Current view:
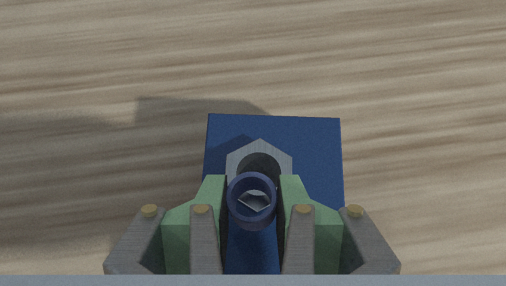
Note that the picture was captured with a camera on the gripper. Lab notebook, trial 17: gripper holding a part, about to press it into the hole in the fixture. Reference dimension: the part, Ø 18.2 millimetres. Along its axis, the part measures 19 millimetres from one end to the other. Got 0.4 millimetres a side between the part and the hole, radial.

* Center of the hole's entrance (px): [258, 173]
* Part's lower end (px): [253, 207]
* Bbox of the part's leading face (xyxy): [230, 185, 276, 231]
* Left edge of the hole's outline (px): [236, 173]
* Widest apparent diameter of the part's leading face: 46 px
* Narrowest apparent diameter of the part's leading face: 46 px
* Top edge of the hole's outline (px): [258, 152]
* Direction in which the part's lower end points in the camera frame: [0.05, 0.37, 0.93]
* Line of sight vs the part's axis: 12°
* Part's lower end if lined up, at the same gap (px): [259, 169]
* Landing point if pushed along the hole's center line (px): [253, 210]
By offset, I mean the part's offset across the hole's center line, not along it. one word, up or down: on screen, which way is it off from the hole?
down
